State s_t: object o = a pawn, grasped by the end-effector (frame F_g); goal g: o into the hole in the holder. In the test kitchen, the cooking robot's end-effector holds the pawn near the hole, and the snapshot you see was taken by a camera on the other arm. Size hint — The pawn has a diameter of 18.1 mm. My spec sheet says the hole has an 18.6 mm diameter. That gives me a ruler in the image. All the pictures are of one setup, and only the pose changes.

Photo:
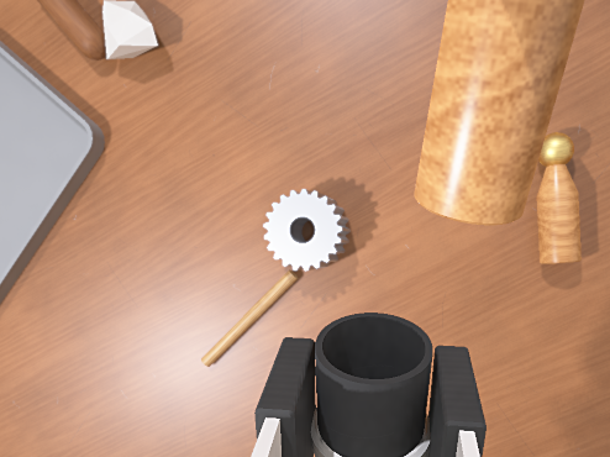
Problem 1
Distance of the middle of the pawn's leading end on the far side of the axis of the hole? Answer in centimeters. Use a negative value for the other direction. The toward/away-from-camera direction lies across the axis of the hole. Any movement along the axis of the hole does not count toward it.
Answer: 0.94

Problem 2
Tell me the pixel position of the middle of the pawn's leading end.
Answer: (467, 204)

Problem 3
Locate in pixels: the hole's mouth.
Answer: (373, 345)

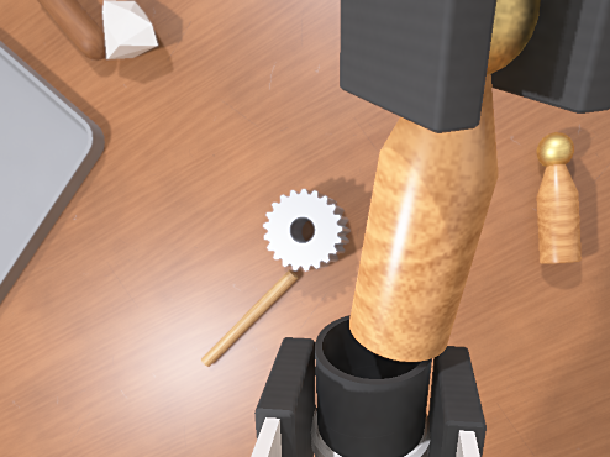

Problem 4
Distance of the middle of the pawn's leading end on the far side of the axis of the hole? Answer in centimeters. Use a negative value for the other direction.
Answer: 0.23

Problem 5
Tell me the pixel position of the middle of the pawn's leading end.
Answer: (398, 332)

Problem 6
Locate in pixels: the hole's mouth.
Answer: (373, 345)

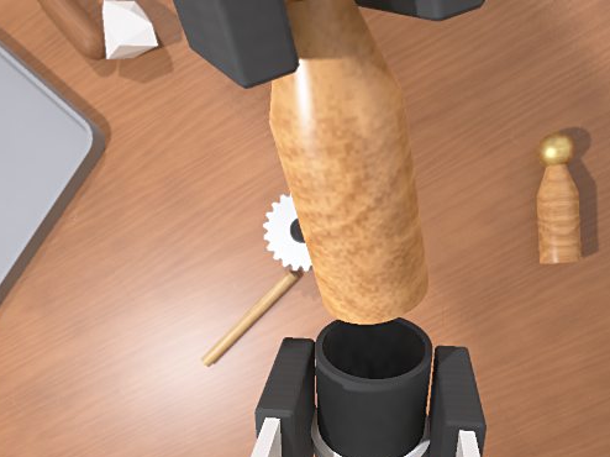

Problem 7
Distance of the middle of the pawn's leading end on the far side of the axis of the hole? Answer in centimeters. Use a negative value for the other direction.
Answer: 0.00

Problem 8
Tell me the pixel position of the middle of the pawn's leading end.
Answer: (375, 289)

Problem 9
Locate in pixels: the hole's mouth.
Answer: (373, 345)

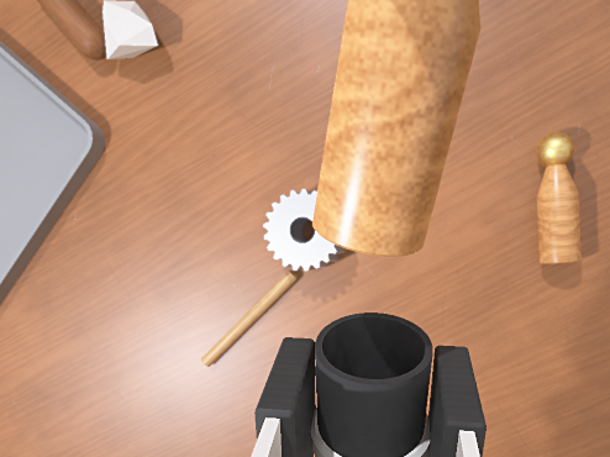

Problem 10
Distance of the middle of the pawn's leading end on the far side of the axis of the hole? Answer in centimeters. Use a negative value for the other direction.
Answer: 0.08

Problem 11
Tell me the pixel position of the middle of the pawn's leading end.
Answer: (367, 234)

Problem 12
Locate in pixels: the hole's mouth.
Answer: (373, 345)
